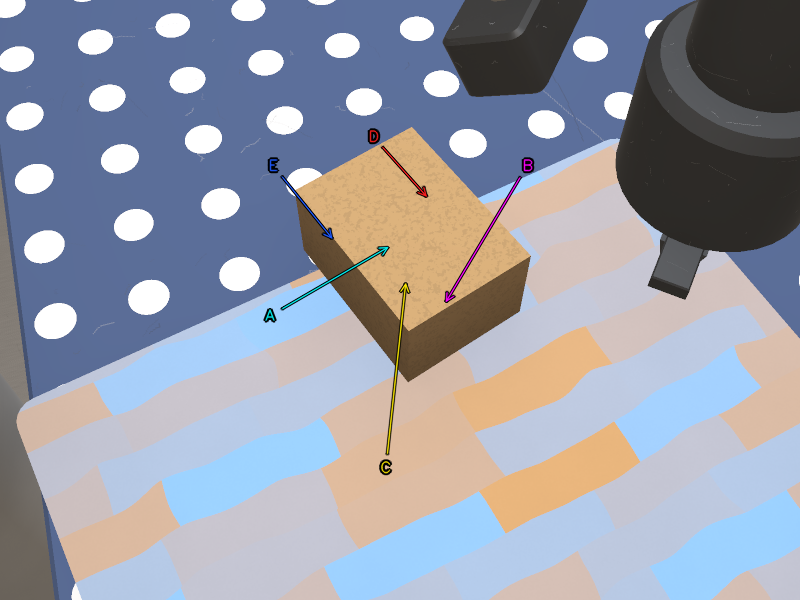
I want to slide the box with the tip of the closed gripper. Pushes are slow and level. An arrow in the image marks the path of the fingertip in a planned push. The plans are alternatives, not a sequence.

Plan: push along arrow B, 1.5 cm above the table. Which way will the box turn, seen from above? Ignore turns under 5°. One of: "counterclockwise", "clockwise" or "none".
clockwise

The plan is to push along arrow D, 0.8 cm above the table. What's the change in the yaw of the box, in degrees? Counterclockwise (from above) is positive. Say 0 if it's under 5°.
-13
